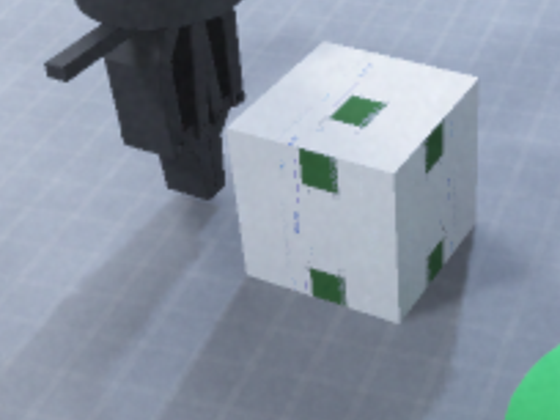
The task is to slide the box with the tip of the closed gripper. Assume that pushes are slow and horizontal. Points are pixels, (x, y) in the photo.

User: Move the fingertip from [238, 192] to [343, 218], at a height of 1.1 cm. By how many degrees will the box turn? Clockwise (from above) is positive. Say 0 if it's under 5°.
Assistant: 0
